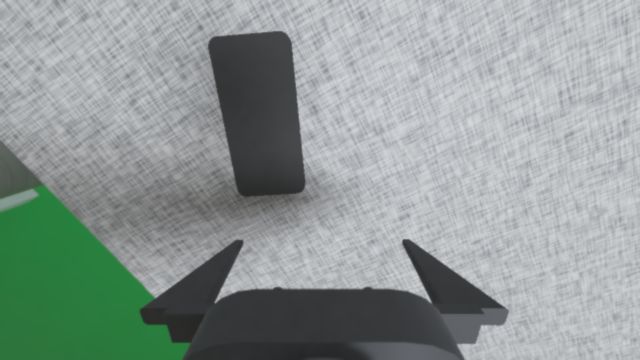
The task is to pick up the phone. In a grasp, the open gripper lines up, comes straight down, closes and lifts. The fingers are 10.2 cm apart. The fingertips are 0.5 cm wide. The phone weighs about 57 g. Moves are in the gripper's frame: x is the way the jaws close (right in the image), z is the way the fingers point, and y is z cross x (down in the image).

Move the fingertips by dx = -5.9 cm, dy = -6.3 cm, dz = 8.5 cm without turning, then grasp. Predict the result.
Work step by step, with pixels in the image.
Open fingertips: (198, 125) and (312, 124)
Their height above the table: 0.2 cm
Way in: clear.
The fingers overlap it by 0.6 cm from their tips.
Width at the pads: 6.4 cm
Once gripped, the pads press on it head-on.
Weight: about 57 g
Center of mass: (262, 122), 0.3 cm horizontally from the middle of where it's gripped
The pads can hold that.
Answer: It's held firmly, and lifts cleanly.

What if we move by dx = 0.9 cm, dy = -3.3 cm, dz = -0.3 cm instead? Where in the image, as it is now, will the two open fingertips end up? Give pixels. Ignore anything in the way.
(249, 196) and (424, 195)

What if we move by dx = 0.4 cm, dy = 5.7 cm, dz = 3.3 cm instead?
(267, 275) and (387, 275)

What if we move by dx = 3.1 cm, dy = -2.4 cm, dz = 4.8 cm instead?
(297, 180) and (426, 180)

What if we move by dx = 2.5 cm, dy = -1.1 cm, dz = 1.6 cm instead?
(284, 214) and (433, 214)
